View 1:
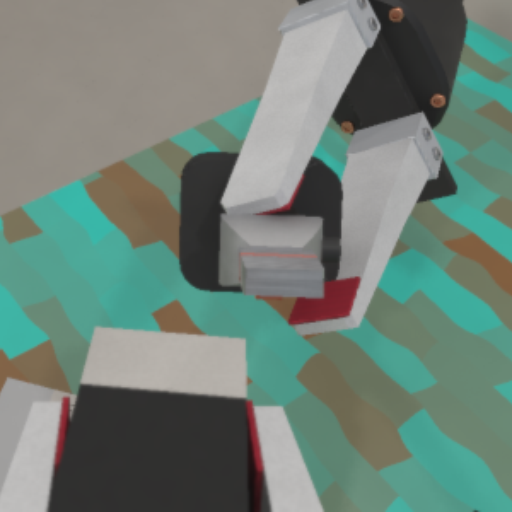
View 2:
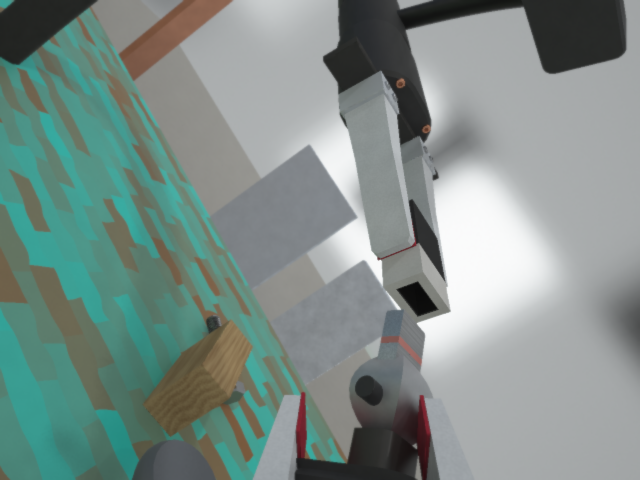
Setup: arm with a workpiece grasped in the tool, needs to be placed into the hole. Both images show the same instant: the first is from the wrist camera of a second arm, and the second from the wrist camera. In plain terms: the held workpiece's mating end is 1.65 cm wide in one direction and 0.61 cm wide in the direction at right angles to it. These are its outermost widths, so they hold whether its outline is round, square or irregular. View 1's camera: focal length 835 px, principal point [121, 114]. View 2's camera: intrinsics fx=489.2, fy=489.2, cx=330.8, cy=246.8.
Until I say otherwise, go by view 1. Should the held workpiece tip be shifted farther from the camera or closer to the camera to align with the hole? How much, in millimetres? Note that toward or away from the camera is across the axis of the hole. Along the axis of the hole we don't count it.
farther, 3 mm
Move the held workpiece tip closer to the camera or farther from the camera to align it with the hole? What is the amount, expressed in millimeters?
farther, 3 mm
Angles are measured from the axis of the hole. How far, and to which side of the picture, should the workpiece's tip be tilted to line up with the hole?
4° to the left
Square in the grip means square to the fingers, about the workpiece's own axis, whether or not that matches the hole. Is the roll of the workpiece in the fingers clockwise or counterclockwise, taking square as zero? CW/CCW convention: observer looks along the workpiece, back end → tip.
counterclockwise
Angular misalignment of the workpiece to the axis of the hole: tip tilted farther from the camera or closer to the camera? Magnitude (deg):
closer, 16°
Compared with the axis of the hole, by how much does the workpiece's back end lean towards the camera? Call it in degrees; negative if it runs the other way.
-16
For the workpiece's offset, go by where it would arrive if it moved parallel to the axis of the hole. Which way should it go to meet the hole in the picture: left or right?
Left
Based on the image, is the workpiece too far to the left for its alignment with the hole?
No
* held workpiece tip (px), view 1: [284, 282]
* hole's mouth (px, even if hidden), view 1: [168, 370]
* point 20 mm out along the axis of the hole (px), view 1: [176, 307]
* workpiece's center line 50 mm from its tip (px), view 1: [260, 227]
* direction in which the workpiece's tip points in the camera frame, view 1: [-0.07, 0.10, -0.99]
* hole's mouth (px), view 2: [417, 299]
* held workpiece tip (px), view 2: [406, 321]
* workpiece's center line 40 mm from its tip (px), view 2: [385, 449]
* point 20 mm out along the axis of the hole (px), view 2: [423, 342]
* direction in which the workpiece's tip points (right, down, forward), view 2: [0.23, -0.80, 0.55]
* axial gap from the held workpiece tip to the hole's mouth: 27 mm
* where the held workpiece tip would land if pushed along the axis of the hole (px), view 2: [400, 262]
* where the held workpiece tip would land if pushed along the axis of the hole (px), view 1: [291, 365]
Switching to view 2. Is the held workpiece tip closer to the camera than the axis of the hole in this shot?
yes
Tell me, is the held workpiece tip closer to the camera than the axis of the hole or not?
yes
